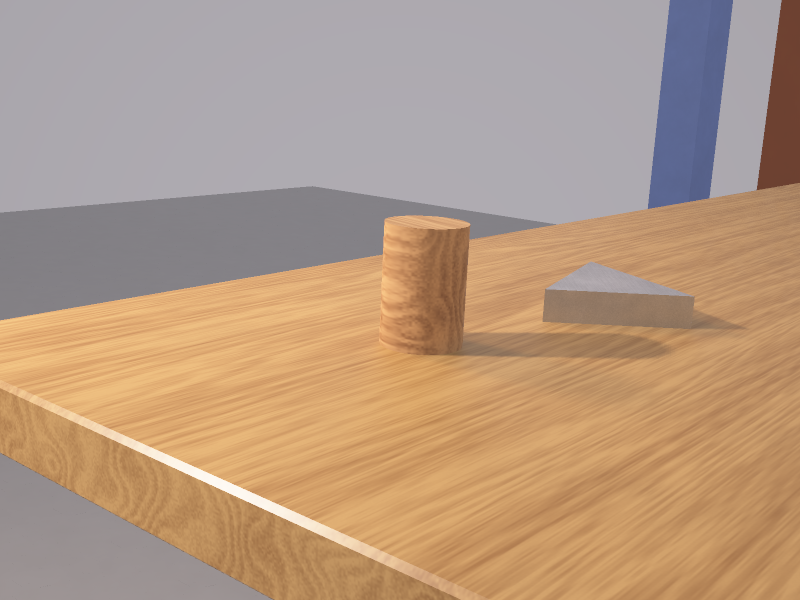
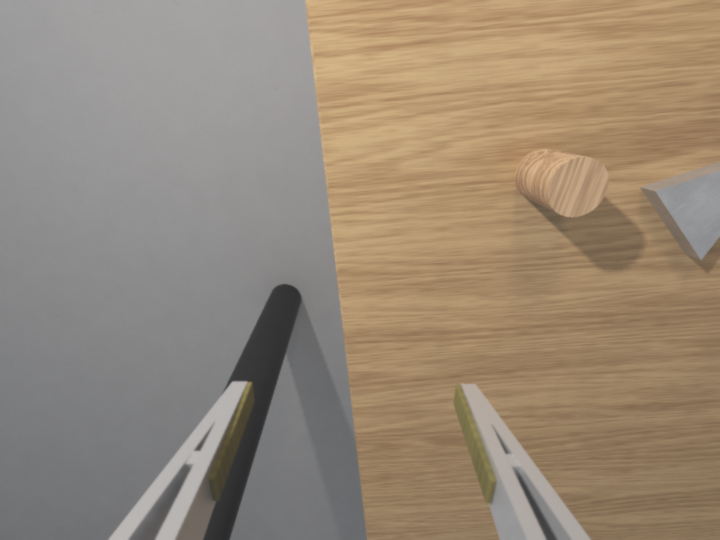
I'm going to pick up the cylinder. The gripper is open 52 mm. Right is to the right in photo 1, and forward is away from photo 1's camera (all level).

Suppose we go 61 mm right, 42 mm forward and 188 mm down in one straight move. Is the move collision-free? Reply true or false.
true
